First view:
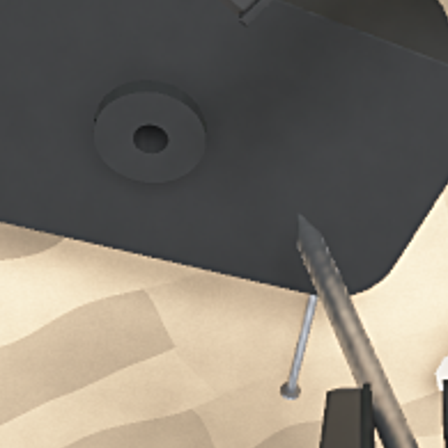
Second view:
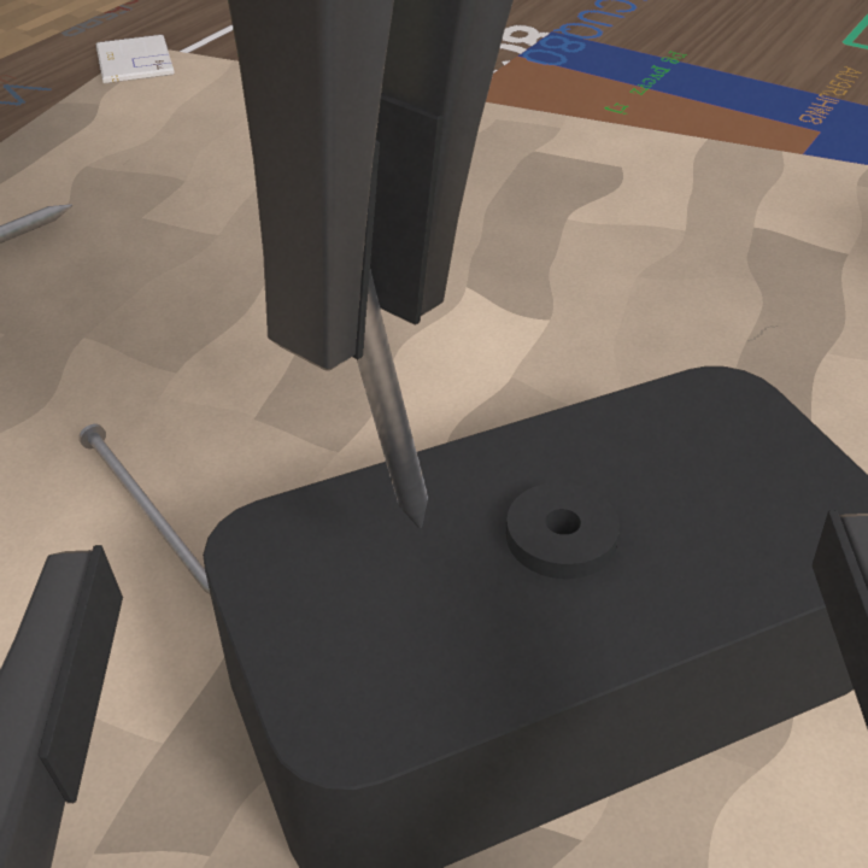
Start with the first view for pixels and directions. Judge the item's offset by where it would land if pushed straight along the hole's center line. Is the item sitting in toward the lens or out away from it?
out

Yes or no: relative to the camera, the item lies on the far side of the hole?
Yes

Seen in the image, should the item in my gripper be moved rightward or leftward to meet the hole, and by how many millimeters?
Leftward, 22.5 mm

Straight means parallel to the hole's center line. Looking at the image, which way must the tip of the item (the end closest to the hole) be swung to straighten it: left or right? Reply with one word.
right

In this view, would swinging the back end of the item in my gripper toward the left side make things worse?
No

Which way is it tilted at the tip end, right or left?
left
